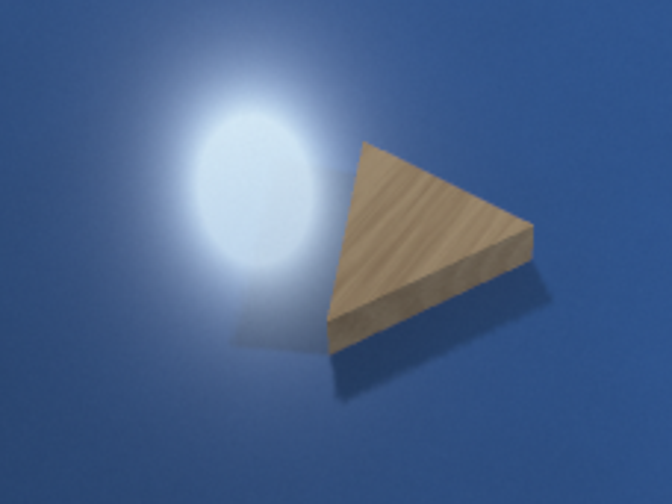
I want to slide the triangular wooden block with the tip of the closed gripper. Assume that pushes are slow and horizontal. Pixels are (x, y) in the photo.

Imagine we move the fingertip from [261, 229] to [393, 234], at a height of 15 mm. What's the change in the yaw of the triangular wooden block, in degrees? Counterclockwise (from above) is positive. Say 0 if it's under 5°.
0
